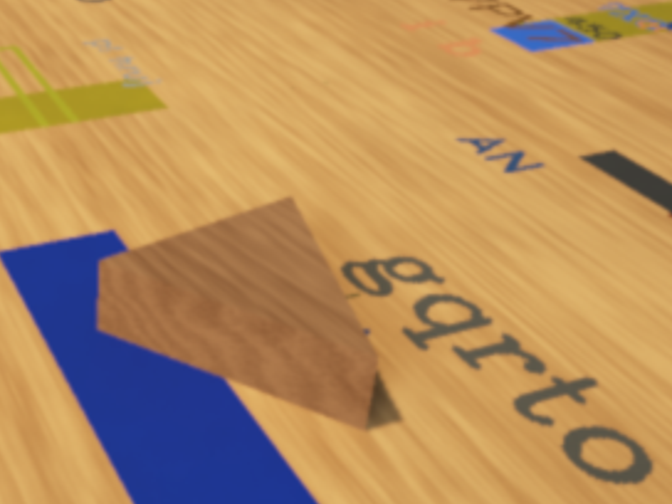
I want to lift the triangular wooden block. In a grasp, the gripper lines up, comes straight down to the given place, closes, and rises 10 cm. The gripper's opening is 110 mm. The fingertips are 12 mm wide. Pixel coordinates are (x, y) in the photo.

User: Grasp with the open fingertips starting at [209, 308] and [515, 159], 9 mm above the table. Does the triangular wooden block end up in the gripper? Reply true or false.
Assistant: false
